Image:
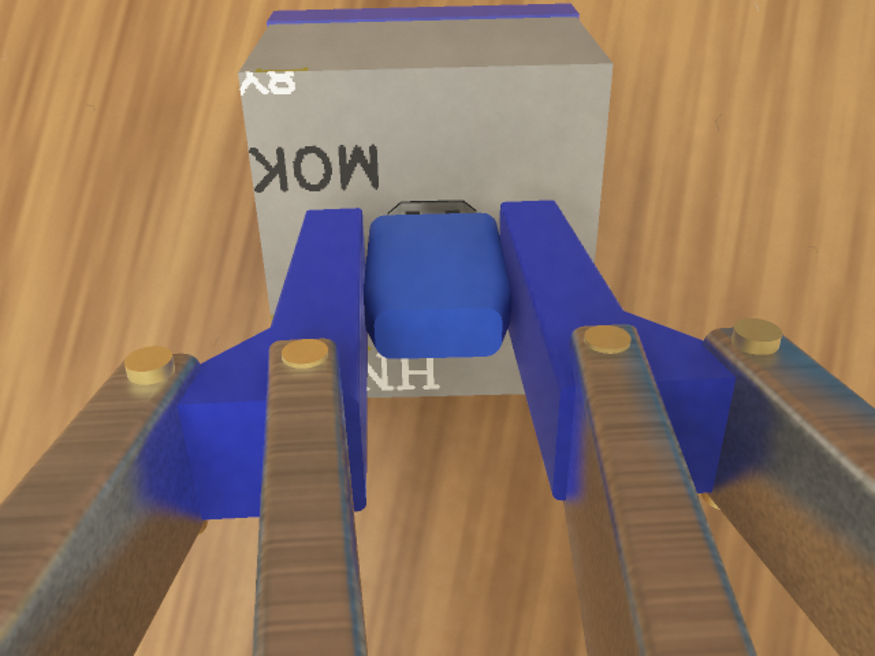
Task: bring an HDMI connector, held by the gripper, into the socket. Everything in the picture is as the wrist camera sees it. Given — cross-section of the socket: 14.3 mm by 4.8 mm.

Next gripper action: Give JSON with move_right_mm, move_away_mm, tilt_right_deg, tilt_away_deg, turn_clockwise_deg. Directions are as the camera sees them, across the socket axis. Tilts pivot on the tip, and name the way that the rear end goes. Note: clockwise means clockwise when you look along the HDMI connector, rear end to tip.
{"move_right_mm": 0.0, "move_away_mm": 0.0, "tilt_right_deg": 0, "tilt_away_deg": 0, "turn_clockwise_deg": 0}
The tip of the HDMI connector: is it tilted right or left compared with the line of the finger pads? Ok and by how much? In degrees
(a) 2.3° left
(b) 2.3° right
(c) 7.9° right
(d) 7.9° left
b
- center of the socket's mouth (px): (432,214)
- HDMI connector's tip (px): (432,214)
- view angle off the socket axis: 23.7°
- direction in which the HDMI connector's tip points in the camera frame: [-0.01, -0.52, 0.85]
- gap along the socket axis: 0.2 mm
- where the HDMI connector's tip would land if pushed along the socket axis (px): (432,214)
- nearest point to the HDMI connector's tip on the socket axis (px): (432,214)
